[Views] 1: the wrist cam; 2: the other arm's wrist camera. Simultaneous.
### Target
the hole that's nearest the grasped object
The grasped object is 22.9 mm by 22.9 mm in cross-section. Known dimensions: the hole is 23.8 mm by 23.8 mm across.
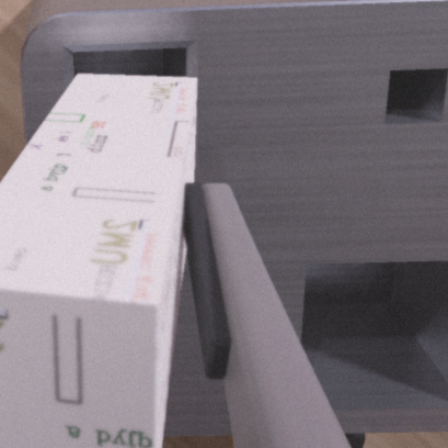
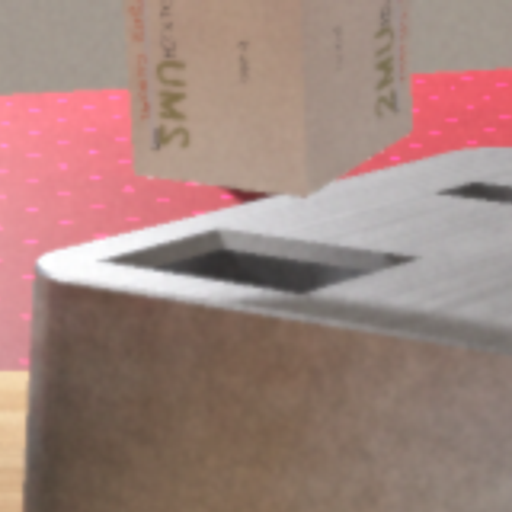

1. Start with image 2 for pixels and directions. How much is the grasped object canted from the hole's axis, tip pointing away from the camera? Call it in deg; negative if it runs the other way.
+10
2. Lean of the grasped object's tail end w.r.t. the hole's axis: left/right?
left
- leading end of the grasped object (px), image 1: [136, 131]
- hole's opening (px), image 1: [131, 106]
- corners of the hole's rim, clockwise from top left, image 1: [73, 54], [188, 50], [187, 156], [77, 160]
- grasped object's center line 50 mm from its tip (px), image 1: [90, 260]
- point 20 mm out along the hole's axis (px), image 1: [139, 141]
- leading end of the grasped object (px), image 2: [273, 154]
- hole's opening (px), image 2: [257, 259]
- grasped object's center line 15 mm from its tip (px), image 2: [268, 26]
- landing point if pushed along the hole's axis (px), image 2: [264, 260]
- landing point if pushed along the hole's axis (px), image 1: [131, 110]
